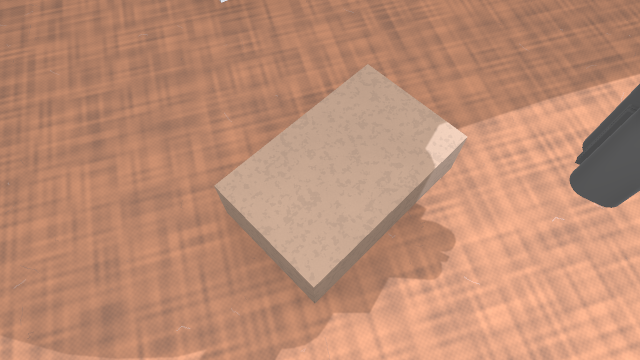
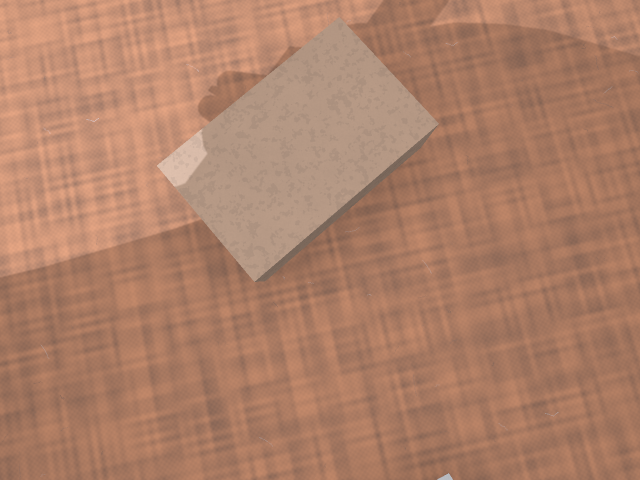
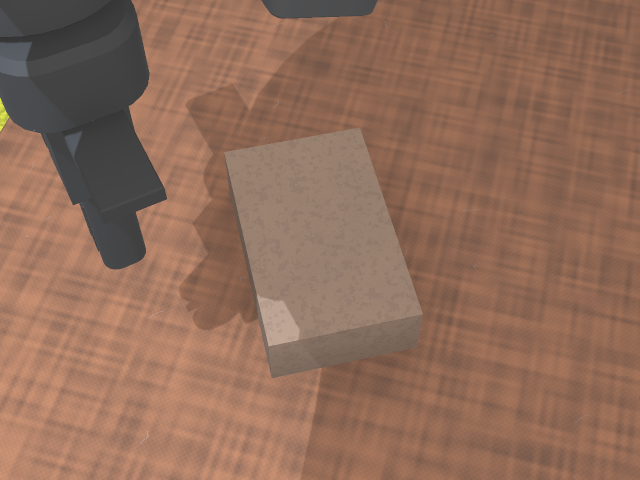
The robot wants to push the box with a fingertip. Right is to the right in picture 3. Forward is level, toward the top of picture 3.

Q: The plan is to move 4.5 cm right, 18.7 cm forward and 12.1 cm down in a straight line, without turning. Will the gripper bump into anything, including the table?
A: Yes.
